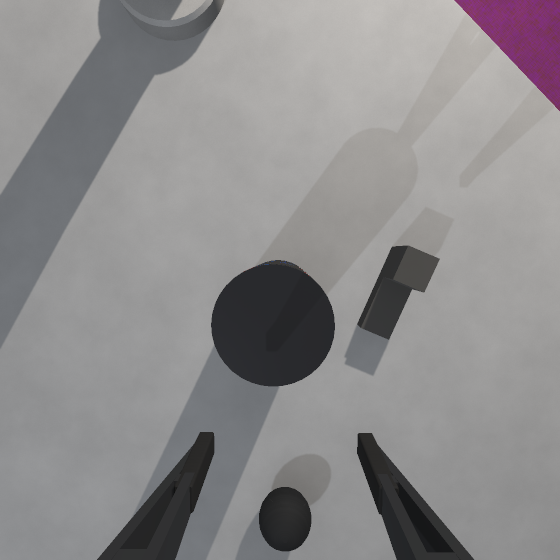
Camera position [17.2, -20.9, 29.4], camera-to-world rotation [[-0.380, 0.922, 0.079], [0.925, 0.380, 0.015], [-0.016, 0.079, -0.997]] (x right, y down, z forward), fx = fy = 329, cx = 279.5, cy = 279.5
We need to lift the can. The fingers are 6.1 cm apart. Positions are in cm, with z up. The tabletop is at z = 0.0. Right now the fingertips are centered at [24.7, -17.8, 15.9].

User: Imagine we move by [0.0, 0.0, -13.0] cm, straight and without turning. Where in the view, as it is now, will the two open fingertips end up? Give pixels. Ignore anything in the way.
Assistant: [248, 352] and [322, 352]

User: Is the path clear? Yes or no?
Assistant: Yes
